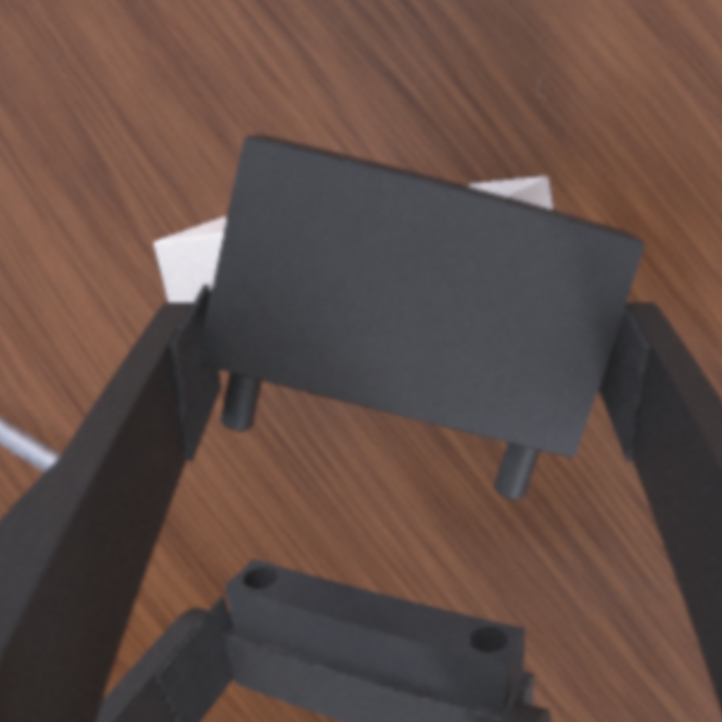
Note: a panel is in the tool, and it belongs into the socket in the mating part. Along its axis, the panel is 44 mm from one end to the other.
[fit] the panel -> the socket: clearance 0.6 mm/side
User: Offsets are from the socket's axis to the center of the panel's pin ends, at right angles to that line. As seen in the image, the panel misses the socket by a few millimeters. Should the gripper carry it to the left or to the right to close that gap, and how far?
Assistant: To the left, 3 mm
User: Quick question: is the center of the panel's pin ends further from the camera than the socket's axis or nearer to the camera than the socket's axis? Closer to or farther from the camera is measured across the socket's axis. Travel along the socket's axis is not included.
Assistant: Further
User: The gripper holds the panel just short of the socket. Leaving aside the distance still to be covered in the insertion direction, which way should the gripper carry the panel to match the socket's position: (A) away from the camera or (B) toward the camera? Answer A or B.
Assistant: B
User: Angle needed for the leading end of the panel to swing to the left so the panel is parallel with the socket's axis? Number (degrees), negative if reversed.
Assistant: -18
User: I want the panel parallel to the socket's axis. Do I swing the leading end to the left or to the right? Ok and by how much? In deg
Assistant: Right, 18 degrees
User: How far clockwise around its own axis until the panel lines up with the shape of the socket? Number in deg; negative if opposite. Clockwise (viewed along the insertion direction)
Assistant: +23
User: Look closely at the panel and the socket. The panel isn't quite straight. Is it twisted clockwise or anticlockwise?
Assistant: anticlockwise
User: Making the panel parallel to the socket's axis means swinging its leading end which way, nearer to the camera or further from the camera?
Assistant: Further
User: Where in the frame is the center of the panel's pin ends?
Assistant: [372, 460]
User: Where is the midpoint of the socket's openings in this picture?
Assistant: [367, 608]
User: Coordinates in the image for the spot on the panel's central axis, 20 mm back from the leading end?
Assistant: [405, 339]
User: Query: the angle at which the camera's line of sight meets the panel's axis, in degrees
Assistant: 66 degrees
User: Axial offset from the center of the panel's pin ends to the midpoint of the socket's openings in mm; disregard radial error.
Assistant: 28 mm
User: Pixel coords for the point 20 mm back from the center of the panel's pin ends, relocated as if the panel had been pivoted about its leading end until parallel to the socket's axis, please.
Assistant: [363, 339]
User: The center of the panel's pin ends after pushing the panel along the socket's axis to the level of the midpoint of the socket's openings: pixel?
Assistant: [384, 601]
